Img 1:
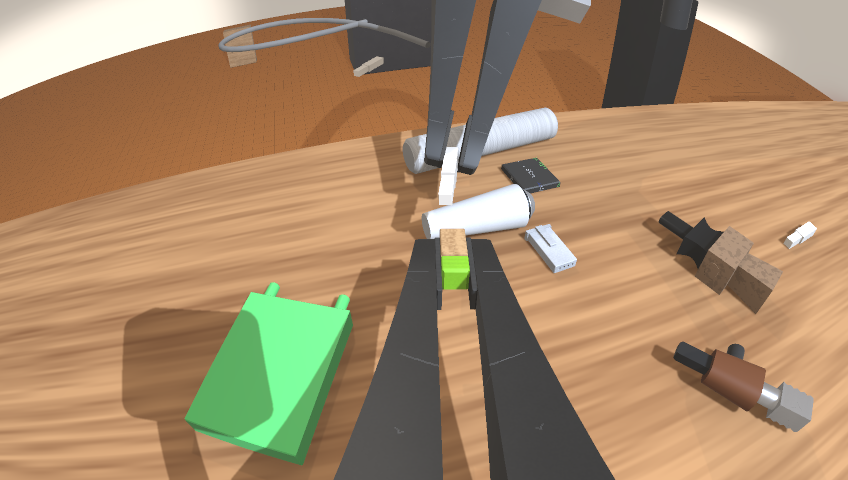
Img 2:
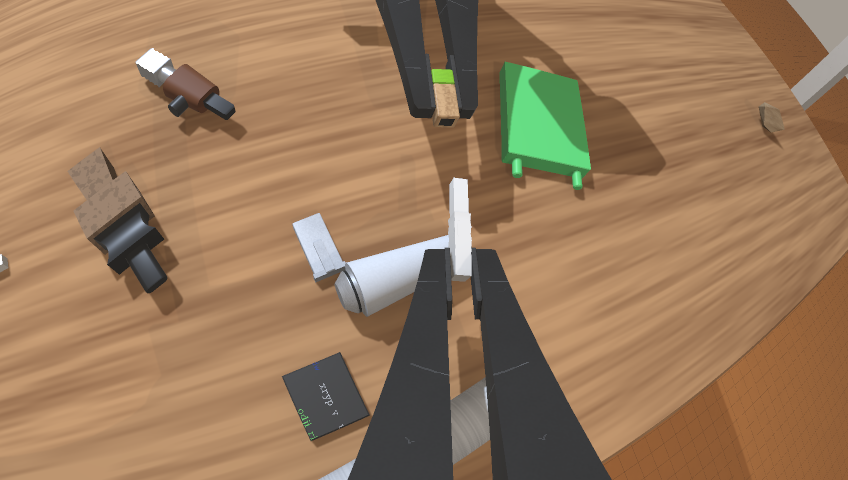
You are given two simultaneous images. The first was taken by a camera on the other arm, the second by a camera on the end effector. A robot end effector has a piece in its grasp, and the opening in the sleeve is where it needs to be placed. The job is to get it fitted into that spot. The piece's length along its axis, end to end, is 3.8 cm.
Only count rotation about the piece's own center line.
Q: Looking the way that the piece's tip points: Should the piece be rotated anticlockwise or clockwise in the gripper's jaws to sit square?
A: anticlockwise
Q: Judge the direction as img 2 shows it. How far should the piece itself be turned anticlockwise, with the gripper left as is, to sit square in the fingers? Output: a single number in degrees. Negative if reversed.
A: 15
